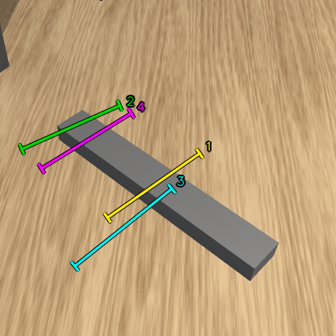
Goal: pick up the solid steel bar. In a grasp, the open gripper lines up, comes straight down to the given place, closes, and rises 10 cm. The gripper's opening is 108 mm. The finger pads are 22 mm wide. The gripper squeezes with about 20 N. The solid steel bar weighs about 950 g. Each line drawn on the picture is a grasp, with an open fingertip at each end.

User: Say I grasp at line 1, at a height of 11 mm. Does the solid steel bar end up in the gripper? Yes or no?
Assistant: Yes
